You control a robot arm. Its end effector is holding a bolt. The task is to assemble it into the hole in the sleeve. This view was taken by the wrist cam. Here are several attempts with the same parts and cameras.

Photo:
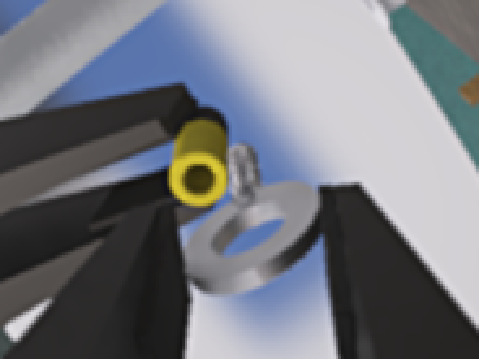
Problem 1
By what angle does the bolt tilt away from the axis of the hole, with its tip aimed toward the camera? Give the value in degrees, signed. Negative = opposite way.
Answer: 0
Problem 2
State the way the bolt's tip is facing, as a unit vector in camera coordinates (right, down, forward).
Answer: [-0.06, -0.47, 0.88]

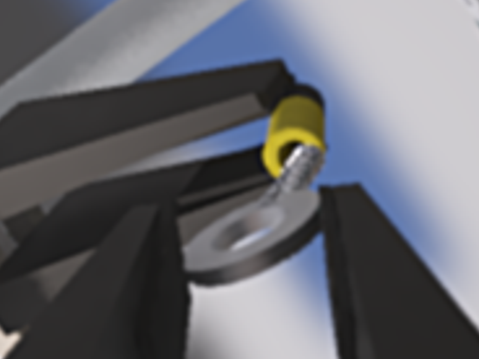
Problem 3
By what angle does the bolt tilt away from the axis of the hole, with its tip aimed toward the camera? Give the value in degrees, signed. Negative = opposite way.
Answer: 1
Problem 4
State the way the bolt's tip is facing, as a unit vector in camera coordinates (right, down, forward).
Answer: [0.35, -0.47, 0.81]

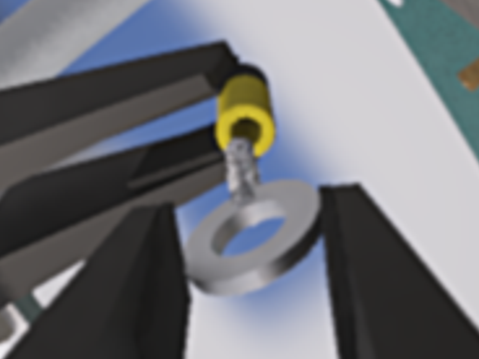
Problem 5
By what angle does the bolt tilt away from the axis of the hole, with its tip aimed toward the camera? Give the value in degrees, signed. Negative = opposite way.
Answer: 1
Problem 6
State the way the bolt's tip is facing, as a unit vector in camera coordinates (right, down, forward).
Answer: [-0.07, -0.50, 0.86]

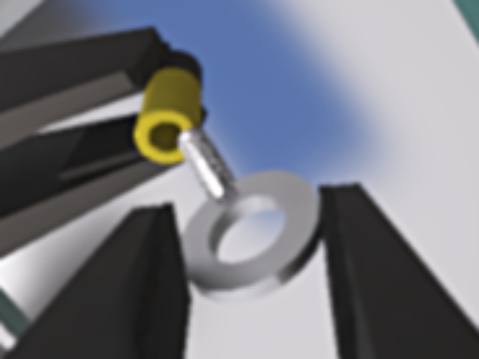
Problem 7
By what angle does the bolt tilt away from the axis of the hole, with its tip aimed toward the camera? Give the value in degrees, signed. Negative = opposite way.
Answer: -4
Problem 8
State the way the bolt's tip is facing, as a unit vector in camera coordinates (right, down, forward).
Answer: [-0.34, -0.55, 0.76]

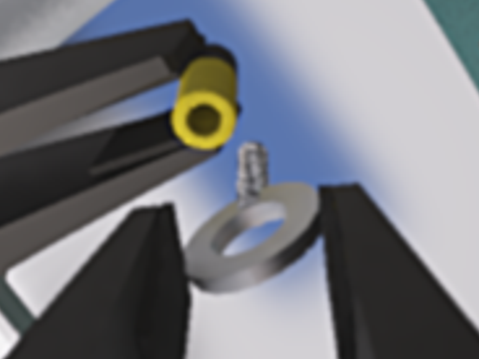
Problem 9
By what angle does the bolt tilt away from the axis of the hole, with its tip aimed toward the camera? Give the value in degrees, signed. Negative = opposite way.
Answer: -3
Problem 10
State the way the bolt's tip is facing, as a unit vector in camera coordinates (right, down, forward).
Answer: [0.01, -0.48, 0.88]

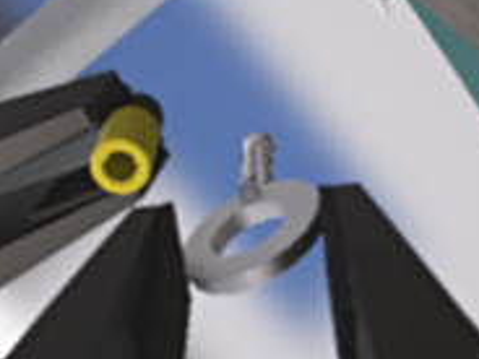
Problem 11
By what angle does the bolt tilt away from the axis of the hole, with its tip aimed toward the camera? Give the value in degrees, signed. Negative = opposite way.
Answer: 4
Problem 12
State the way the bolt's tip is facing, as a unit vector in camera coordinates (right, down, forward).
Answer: [0.05, -0.54, 0.84]

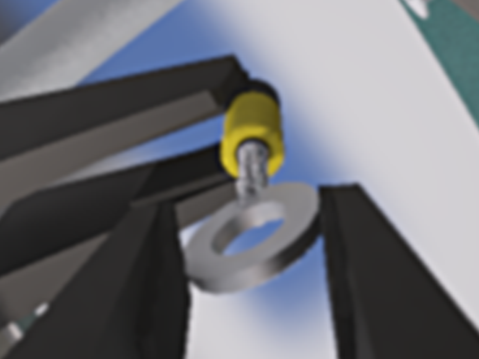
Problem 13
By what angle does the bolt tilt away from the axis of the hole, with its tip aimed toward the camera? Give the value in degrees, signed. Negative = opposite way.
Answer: 0
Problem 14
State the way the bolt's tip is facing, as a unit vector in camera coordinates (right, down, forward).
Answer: [0.01, -0.48, 0.88]
